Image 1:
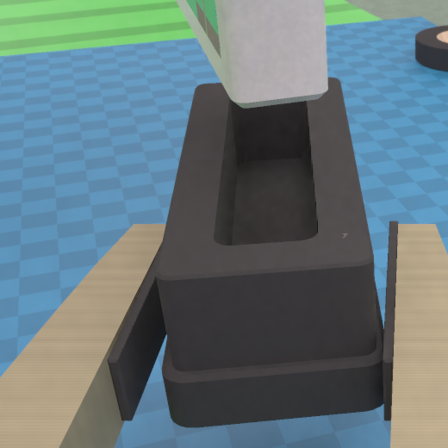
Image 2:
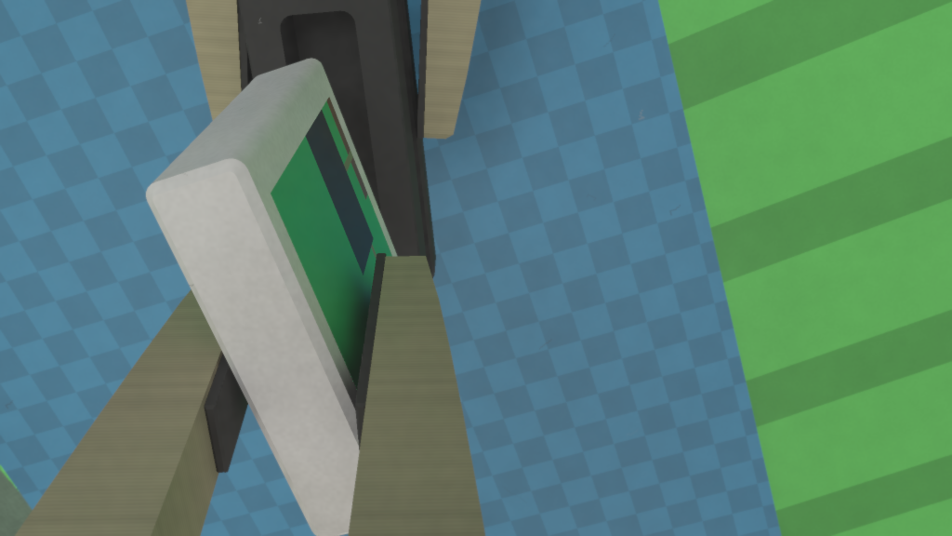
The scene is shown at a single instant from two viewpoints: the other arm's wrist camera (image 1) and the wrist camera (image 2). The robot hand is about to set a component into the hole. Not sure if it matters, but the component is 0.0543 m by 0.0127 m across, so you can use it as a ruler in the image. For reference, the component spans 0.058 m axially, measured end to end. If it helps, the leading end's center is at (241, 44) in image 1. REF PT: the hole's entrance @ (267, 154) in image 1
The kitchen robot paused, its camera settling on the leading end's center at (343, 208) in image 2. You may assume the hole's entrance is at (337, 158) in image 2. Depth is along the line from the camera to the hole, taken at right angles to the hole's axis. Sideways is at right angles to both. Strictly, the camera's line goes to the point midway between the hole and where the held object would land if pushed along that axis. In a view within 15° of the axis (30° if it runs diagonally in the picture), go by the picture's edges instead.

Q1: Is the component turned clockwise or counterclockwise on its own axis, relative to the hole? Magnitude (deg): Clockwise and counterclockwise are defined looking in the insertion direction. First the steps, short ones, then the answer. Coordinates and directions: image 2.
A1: Across its leading end, its midline runs from (316, 216) to (370, 200)
Matched to the hole, that would run from (314, 210) to (371, 206)
So it's rolled about 13° counterclockwise
=> 13° counterclockwise
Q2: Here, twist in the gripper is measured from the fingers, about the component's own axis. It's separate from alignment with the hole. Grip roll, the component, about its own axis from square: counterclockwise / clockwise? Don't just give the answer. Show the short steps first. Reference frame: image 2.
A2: Across its leading end, its midline runs from (316, 216) to (370, 200)
Square in the fingers, that would run from (314, 208) to (371, 208)
So it's rolled about 18° counterclockwise
=> Counterclockwise
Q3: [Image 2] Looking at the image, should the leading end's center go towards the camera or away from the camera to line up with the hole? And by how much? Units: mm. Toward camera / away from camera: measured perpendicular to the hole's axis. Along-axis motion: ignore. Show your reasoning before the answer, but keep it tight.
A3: Image 2: leading end at (343, 208), hole at (337, 158)
Image 1: leading end at (241, 44), hole at (267, 154)
Let g be the gap along the axis, d the offset away from image 2's camera, and s the offset to the right in image 2
s ≈ 4.3 mm
In image 2 it looks 8.0 mm out along the axis: 0.33 g + 0.94 d - 0.03 s = 8.0
In image 1 it looks 17.1 mm out along the axis: 0.91 g + 0.36 d + 0.21 s = 17.1
Solving: g = 16.7 mm, d = 2.8 mm
=> 2.8 mm towards
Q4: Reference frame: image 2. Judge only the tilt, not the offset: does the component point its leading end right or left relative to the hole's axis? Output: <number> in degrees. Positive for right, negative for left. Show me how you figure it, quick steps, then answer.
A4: Leading end at (343, 208)
50 mm back along its center line: (292, 342)
If it were straight, that would be at (297, 342)
The difference has a component of 5.1 px left
At about 7.65 px/mm, that's 5.1 / 7.65 = 0.7 mm
Its tail end leans asin(0.7 / 50) = 1° that way, so its leading end points right
=> 1
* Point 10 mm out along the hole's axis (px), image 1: (261, 95)
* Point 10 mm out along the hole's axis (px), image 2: (330, 174)
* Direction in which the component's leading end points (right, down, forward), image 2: [0.01, -0.41, 0.91]
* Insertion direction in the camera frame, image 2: [-0.01, -0.41, 0.91]
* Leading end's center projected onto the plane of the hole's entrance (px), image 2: (353, 178)
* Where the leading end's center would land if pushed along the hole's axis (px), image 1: (251, 144)
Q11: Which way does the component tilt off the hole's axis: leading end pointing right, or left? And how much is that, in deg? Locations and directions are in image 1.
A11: 1° left
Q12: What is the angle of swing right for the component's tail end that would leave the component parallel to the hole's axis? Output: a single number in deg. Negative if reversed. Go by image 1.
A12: -1
